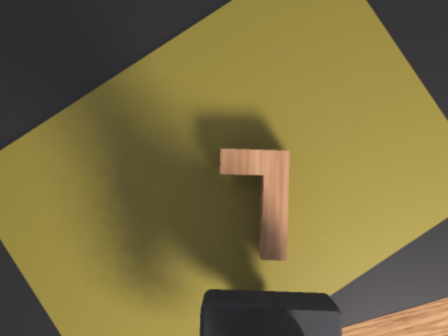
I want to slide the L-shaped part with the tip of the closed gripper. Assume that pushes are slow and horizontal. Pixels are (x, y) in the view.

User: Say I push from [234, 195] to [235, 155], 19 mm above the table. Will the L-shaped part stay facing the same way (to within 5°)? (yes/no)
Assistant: no
